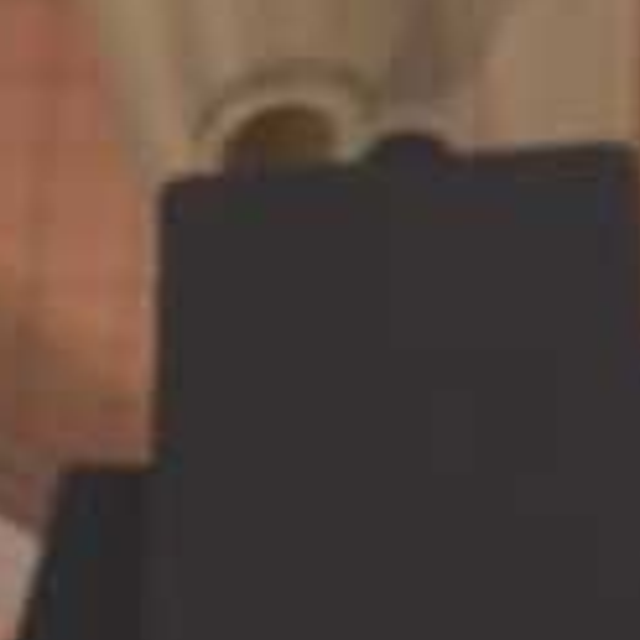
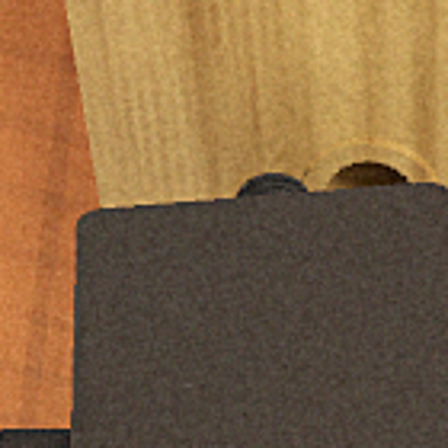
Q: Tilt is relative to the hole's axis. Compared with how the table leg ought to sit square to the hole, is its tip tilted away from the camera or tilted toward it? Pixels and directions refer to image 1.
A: Away from the camera
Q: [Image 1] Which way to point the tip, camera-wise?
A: Toward the camera.
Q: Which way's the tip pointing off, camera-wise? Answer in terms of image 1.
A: Away from the camera.
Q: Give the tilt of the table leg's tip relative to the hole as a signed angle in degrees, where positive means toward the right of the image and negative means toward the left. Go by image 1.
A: +10°
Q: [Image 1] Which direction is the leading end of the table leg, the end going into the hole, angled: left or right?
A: right
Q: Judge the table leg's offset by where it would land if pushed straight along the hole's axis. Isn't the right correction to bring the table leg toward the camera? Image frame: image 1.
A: Yes
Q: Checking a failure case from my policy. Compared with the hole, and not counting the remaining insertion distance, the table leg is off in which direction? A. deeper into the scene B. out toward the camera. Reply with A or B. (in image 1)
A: A
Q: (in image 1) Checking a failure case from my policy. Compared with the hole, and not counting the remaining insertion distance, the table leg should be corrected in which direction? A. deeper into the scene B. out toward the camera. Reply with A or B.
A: B
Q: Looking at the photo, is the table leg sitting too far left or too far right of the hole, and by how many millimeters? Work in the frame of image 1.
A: Too far right, 9.4 mm
